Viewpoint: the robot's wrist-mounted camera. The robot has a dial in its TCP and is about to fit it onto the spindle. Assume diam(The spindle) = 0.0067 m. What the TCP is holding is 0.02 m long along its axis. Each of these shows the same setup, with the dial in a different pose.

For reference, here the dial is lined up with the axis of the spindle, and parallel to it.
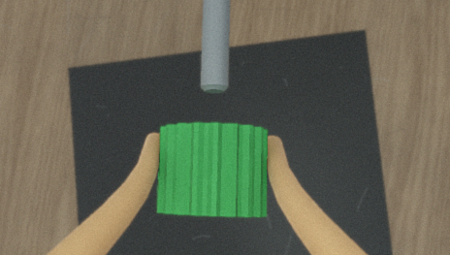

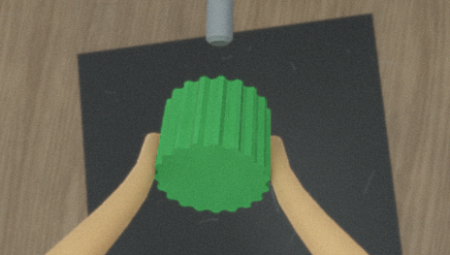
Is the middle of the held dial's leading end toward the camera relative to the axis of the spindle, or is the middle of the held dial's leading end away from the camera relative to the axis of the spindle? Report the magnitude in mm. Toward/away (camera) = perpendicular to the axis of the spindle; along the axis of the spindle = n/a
0 mm
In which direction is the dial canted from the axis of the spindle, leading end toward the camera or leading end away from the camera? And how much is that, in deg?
away, 34°
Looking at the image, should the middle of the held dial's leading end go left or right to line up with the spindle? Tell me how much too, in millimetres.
0 mm
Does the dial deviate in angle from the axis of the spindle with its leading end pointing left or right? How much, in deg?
right, 3°
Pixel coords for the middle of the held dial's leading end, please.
[217, 114]
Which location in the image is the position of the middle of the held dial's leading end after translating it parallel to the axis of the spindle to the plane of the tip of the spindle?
[218, 43]
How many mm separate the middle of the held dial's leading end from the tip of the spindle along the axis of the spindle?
18 mm

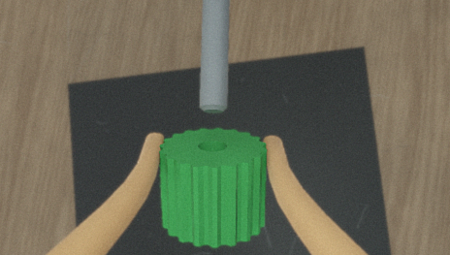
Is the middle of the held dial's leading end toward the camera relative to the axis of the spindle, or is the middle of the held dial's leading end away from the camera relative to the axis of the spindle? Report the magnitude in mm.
0 mm
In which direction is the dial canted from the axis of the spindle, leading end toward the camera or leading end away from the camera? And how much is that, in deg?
toward, 29°
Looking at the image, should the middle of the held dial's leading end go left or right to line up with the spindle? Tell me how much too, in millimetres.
0 mm
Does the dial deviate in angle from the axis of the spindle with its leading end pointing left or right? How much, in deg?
left, 2°
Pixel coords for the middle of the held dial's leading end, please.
[212, 146]
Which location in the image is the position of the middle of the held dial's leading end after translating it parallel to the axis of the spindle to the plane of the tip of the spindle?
[213, 111]
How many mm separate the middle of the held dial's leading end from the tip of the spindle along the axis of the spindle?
8 mm

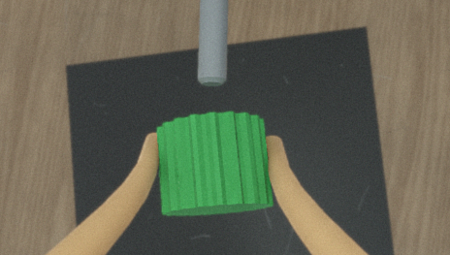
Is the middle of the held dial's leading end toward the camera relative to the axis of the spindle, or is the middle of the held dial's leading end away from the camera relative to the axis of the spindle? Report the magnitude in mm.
away, 5 mm
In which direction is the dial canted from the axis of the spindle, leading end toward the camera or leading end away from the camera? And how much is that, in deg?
away, 6°
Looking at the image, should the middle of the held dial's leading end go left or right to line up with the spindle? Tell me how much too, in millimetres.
0 mm
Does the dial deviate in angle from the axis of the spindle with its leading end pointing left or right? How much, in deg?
left, 7°
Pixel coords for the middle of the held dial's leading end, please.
[209, 126]
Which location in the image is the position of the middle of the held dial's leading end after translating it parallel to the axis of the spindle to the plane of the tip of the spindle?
[210, 88]
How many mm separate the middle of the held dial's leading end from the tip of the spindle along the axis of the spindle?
9 mm

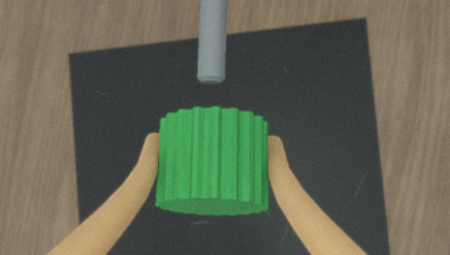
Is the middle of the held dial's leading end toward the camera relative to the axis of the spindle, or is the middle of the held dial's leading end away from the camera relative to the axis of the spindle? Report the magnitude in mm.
toward, 1 mm
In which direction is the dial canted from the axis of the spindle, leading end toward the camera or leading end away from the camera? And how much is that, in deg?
away, 12°
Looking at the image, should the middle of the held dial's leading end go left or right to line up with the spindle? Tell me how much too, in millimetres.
left, 1 mm
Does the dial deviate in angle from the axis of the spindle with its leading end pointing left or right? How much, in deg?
left, 1°
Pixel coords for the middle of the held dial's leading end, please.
[213, 124]
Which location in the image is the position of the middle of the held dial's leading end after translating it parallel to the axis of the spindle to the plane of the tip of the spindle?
[214, 81]
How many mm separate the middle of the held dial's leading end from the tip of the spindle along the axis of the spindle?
11 mm

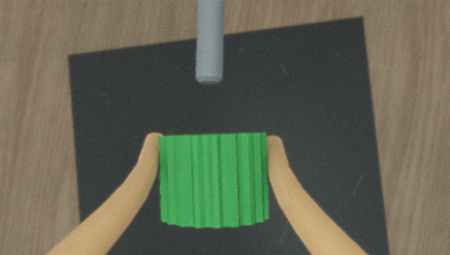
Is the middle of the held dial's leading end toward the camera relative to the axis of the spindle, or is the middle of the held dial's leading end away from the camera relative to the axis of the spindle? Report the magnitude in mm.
toward, 5 mm
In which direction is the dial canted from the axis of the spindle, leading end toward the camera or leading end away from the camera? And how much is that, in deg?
toward, 6°
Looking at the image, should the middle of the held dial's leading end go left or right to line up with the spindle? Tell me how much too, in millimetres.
left, 1 mm
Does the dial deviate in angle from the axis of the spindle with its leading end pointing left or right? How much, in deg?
left, 3°
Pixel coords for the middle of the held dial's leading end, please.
[211, 134]
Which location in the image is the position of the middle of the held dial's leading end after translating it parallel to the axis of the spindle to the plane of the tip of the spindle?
[213, 79]
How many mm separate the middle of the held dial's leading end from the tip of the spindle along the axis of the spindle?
13 mm

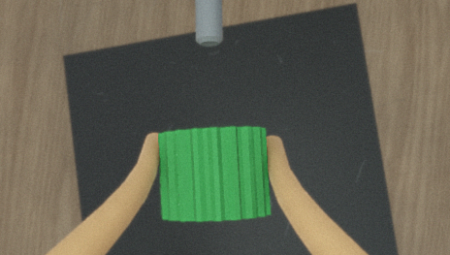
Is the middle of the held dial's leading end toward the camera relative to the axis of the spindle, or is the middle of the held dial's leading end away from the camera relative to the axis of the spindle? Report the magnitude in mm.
toward, 1 mm
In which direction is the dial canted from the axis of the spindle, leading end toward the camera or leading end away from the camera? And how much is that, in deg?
toward, 2°
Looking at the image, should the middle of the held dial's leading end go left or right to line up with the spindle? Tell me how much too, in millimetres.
0 mm
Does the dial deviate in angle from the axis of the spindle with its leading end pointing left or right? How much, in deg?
left, 2°
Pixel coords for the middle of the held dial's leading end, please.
[211, 131]
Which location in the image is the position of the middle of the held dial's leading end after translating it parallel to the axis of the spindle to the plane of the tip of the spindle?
[209, 42]
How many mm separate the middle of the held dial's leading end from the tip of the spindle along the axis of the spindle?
22 mm

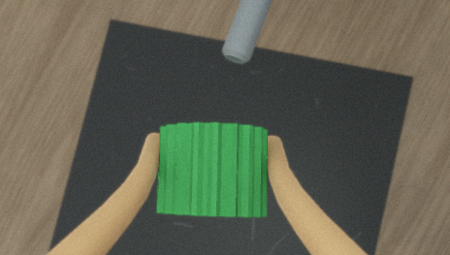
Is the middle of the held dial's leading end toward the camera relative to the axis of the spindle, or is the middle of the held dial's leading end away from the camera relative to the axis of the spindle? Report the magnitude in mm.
away, 9 mm
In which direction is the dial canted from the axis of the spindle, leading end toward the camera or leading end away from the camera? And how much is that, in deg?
away, 1°
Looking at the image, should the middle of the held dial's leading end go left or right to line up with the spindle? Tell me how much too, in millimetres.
left, 1 mm
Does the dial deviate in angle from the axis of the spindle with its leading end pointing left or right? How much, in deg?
left, 19°
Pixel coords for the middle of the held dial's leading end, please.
[213, 130]
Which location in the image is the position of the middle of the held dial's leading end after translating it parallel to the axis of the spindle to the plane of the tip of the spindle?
[235, 70]
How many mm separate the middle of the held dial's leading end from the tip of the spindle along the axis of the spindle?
16 mm
